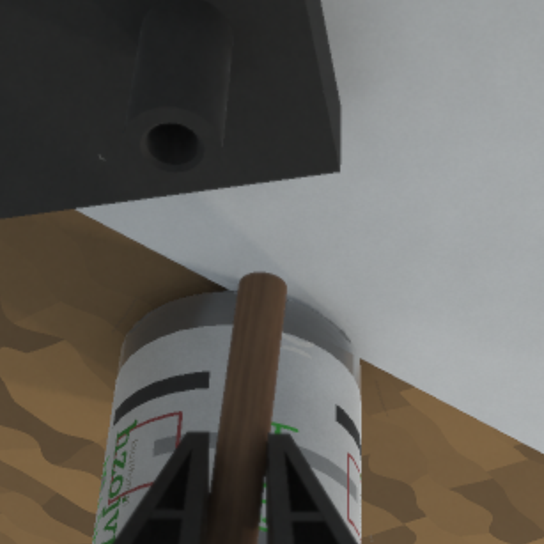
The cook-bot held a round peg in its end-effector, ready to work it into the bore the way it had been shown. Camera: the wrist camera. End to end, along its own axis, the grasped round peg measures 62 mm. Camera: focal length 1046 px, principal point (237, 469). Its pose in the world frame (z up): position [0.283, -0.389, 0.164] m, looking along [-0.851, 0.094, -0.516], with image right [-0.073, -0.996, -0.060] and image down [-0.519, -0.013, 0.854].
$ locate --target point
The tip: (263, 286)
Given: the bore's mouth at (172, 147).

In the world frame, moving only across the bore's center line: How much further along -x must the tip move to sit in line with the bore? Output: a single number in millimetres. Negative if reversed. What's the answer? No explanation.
-11
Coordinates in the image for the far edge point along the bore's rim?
(171, 168)
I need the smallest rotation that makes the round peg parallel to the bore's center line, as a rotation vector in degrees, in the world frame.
[4, 6, 0]
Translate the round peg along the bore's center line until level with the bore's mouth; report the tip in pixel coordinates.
(268, 200)
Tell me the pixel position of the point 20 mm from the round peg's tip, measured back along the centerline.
(247, 404)
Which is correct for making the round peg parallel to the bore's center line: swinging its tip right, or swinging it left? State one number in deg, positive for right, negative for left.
-3
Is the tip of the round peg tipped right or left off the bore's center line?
right
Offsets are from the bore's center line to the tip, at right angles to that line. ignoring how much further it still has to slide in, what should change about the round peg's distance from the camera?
make it closer
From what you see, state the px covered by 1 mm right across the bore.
6.7
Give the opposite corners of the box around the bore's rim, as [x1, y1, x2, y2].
[145, 126, 198, 168]
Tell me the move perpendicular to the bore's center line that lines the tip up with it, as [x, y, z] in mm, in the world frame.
[10.9, 13.8, 0.0]
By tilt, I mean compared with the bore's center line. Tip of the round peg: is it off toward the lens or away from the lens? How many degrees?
Toward the lens, 7°
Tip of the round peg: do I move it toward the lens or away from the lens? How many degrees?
Away from the lens, 7°
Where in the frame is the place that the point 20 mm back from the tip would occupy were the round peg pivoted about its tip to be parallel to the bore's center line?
(256, 396)
